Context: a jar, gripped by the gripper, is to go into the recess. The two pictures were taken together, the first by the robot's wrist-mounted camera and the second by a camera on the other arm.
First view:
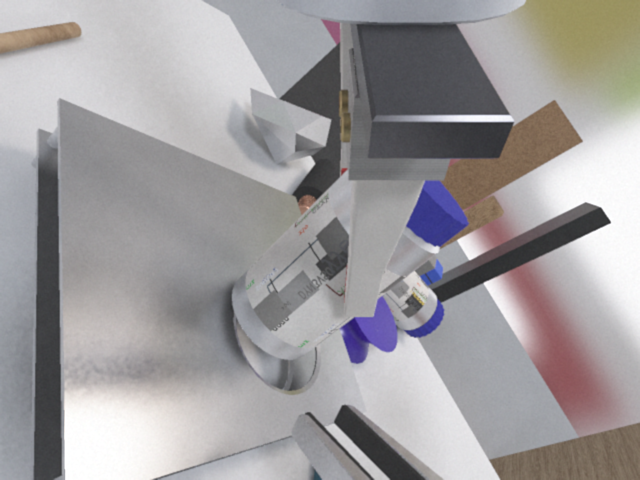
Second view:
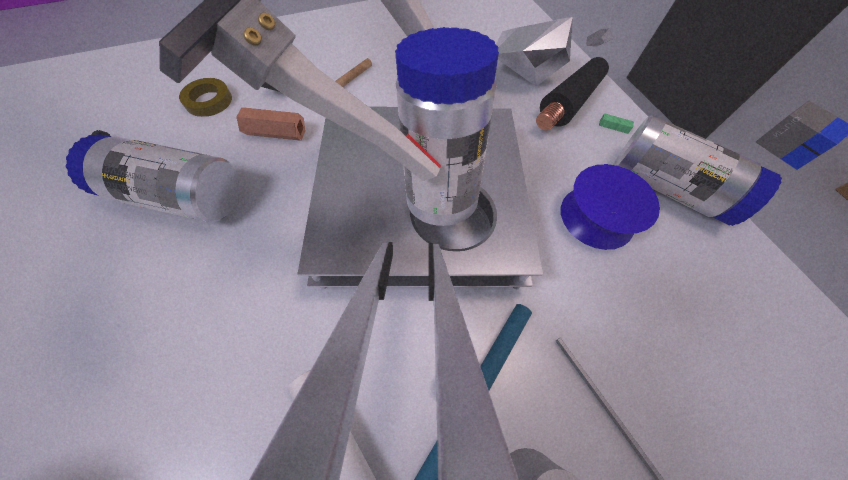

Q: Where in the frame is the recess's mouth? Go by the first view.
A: (281, 333)
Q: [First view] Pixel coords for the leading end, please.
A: (271, 316)
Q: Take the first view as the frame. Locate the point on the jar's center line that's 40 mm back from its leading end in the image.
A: (331, 263)
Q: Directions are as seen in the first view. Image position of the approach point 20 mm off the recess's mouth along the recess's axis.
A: (313, 316)
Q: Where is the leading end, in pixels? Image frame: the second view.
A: (442, 200)
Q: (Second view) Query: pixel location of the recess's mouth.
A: (453, 212)
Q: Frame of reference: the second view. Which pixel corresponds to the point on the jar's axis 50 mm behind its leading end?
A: (444, 133)
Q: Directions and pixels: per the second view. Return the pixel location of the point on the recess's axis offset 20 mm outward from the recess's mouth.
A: (457, 193)
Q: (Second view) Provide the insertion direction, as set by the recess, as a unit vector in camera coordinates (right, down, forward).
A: [-0.03, 0.46, 0.89]
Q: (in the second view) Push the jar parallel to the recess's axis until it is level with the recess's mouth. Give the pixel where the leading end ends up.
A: (441, 203)
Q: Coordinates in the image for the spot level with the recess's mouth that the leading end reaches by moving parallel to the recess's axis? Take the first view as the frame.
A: (266, 319)
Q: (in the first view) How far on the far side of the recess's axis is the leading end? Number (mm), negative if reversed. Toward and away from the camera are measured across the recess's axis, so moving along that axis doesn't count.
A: -4.5
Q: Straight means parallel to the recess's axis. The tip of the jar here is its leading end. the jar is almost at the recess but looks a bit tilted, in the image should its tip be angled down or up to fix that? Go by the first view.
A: its tip should be angled up.
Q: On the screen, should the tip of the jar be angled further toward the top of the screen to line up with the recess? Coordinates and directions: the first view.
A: Yes
